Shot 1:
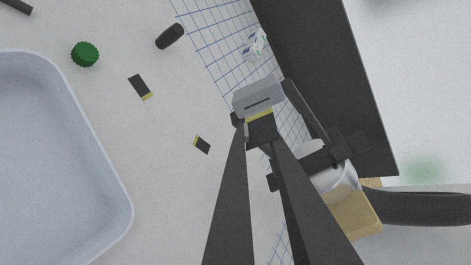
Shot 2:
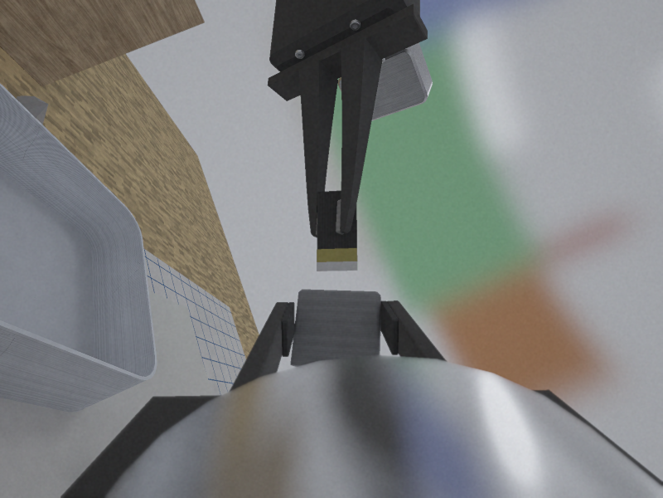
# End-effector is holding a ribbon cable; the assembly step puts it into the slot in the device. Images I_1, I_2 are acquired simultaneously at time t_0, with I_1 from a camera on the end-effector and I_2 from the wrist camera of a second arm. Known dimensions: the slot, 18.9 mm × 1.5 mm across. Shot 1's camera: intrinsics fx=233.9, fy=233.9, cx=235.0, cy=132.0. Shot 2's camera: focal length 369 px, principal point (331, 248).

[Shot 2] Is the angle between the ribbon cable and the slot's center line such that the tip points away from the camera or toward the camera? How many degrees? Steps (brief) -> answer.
Tip at (336, 270)
30 mm back along its center line: (337, 206)
If it were straight, that would be at (341, 210)
The difference has a component of 4.5 px toward the camera
At about 1.0 px/mm, that's 4.5 / 1.0 = 4.5 mm
Its rear end leans asin(4.5 / 30) = 9° that way, so its tip points away from the camera
Final answer: Away, 9 degrees
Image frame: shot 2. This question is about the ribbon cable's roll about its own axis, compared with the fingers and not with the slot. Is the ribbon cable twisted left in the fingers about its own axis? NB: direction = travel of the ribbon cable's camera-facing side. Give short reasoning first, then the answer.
Across its tip, its midline runs from (316, 271) to (357, 270)
Square in the fingers, that would run from (320, 272) to (354, 268)
So it's rolled about 26° right
Final answer: No
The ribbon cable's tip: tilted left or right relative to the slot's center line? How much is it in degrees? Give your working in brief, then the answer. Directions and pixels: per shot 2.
Tip at (336, 270)
30 mm back along its center line: (337, 206)
If it were straight, that would be at (341, 210)
The difference has a component of 4.6 px left
At about 2.13 px/mm, that's 4.6 / 2.13 = 2.2 mm
Its rear end leans asin(2.2 / 30) = 4° that way, so its tip points right
Final answer: Right, 4 degrees
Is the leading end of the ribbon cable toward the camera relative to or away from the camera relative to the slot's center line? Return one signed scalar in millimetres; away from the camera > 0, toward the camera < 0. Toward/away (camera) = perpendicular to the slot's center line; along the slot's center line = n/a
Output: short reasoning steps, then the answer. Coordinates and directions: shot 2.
Shot 2: tip at (336, 270), slot at (336, 293)
Shot 1: tip at (258, 110), slot at (256, 103)
Let g be the gap along the axis, d the offset away from shot 2's camera, and s the offset to the right in shot 2
s ≈ -0.4 mm
In shot 2 it looks 9.9 mm out along the axis: 0.97 g - 0.25 d = 9.9
In shot 1 it looks 4.5 mm out along the axis: 0.28 g - 0.86 d - 0.43 s = 4.5
Solving: g = 9.7 mm, d = -1.9 mm
Final answer: -1.9
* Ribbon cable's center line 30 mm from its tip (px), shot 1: (261, 136)
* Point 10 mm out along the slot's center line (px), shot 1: (257, 108)
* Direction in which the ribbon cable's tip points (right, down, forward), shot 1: [0.02, -0.53, 0.84]
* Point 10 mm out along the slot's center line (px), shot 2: (337, 271)
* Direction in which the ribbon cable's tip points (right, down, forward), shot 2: [-0.01, 0.97, -0.22]
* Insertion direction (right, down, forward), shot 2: [-0.08, 0.93, -0.37]
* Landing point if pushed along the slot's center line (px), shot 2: (335, 291)
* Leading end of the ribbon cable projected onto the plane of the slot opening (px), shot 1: (257, 106)
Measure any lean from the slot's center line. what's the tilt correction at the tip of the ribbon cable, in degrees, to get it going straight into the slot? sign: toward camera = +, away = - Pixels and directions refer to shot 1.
-10°
